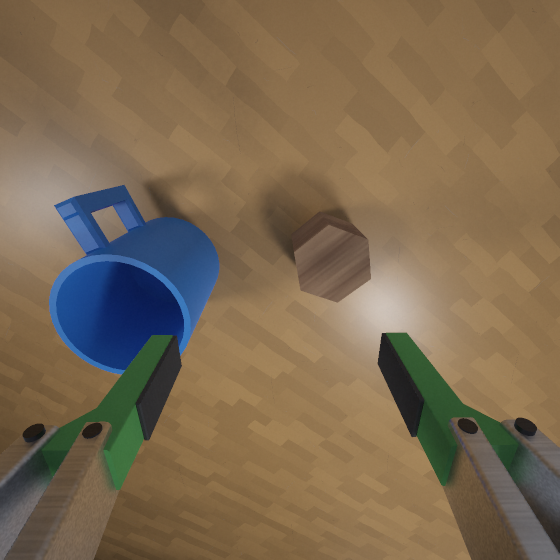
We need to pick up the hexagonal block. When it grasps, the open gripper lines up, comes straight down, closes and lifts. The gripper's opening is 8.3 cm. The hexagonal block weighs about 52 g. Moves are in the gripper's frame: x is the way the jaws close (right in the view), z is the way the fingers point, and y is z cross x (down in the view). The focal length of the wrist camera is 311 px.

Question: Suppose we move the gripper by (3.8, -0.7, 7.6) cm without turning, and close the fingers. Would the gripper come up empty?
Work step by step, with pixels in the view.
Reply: Open fingertips: (272, 269) and (403, 268)
Their height above the table: 5.0 cm
Way in: clear.
Between the pads: nothing. They close 0.5 cm short of it.
Answer: Yes.
